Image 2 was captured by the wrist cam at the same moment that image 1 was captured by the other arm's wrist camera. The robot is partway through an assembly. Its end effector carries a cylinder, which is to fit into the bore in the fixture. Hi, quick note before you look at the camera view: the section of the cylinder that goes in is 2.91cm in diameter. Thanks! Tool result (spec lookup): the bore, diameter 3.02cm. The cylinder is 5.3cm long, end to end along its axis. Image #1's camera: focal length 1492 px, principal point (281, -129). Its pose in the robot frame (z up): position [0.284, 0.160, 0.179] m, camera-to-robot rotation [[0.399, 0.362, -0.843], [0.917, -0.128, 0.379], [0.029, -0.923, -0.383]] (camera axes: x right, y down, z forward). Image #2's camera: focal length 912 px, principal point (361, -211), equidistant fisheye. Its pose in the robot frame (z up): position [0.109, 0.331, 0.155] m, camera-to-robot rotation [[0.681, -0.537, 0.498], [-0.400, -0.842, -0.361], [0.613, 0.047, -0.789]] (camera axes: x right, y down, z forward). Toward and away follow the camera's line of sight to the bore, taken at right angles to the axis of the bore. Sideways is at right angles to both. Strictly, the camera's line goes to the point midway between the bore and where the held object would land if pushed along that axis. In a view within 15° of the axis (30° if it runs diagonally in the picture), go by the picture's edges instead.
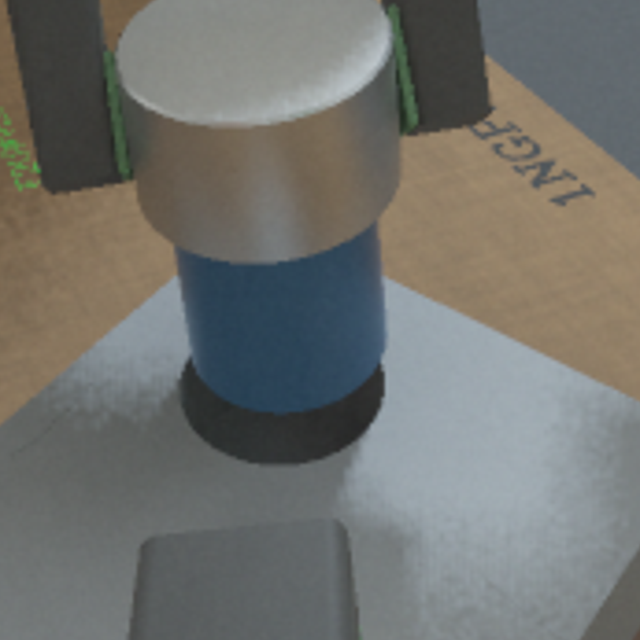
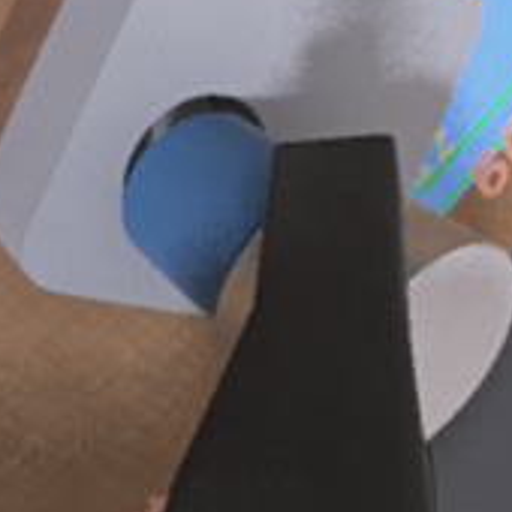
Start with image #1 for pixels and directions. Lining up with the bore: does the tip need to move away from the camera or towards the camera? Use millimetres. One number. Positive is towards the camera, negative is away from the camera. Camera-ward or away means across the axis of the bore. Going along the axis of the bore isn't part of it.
+3.8

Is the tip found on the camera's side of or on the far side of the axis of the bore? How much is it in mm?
Far side, 3.8 mm

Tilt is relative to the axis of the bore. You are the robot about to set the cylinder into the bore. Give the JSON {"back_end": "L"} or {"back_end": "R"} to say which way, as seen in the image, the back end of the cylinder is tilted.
{"back_end": "L"}

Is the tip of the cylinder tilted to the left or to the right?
The tip is tilted to the right.

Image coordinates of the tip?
(288, 335)

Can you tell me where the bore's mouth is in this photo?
(282, 382)

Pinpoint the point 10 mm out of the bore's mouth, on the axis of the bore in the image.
(279, 331)

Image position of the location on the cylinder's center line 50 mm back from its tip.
(254, 55)

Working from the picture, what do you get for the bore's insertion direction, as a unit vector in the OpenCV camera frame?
[0.03, 0.89, 0.46]

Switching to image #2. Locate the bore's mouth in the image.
(198, 173)

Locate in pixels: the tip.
(196, 189)

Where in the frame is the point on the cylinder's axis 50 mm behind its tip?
(415, 352)

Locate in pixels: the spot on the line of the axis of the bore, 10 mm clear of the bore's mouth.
(232, 197)

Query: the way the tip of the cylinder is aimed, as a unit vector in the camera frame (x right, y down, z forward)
[-0.68, -0.15, 0.71]

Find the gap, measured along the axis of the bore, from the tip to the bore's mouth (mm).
5.5 mm

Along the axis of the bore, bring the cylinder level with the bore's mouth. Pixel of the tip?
(179, 176)

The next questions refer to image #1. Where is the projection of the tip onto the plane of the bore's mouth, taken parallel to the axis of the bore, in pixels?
(289, 363)
